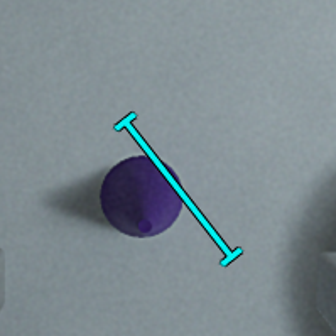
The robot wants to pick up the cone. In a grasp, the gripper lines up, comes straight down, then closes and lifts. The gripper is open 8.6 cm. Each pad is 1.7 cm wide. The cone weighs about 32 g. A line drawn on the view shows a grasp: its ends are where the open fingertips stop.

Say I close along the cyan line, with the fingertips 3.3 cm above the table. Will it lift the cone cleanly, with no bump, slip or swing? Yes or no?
No
